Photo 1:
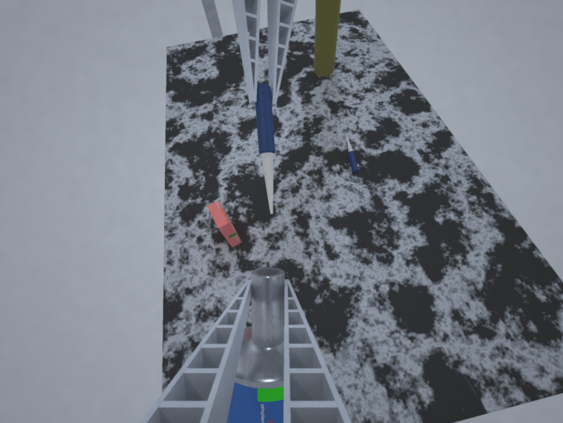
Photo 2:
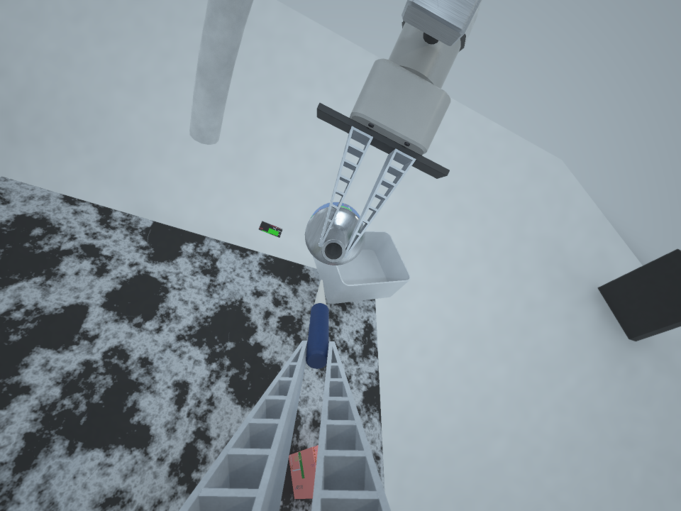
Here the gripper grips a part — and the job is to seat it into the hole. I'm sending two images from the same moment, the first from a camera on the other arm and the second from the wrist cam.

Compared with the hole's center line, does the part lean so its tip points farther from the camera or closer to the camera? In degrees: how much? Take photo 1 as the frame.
Closer, 3°
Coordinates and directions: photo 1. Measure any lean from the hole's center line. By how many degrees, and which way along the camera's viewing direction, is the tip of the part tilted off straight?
3° toward the camera
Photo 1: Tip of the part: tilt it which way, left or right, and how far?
4° to the left
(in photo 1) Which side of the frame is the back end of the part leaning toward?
Left
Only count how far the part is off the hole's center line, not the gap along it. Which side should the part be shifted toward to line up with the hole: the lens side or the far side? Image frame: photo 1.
the lens side
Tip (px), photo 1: (271, 213)
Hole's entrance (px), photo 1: (267, 271)
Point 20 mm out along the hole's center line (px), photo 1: (267, 241)
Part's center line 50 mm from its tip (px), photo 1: (266, 143)
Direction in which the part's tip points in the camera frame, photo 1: [0.08, 1.00, -0.02]
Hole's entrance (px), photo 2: (333, 251)
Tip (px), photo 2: (321, 280)
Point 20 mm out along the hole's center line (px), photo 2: (332, 258)
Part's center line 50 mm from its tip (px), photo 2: (319, 316)
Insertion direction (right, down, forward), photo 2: [0.00, -0.29, 0.96]
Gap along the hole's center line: 37.0 mm
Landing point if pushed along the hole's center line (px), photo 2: (324, 264)
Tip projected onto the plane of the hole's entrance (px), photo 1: (272, 265)
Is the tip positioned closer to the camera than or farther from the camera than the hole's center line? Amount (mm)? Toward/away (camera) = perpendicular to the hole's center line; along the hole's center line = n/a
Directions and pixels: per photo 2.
Farther, 14.2 mm
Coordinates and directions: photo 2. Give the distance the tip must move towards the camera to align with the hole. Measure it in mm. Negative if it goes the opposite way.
14.2
